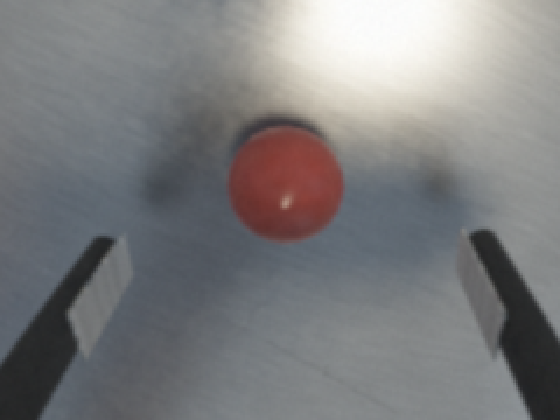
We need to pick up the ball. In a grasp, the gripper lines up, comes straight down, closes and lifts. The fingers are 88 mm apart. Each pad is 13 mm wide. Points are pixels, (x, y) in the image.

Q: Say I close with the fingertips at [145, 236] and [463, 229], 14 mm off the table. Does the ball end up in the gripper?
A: No.
